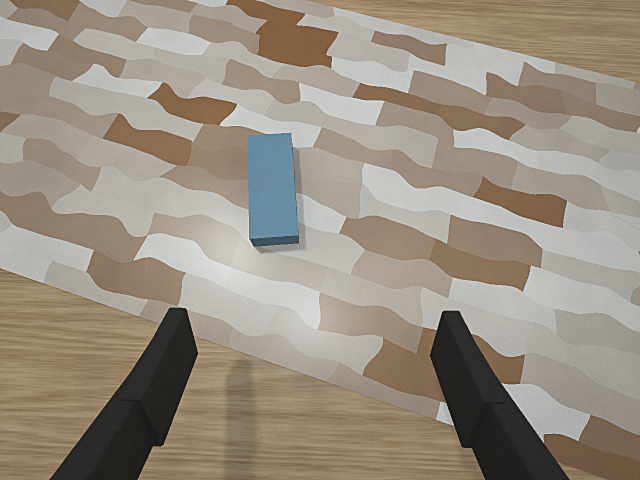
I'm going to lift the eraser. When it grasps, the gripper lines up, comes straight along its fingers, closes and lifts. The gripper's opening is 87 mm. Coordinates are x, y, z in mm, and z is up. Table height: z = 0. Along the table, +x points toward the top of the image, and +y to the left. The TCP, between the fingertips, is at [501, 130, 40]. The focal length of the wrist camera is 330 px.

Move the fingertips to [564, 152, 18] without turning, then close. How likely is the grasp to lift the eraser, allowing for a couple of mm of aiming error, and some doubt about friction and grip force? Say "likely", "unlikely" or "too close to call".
likely
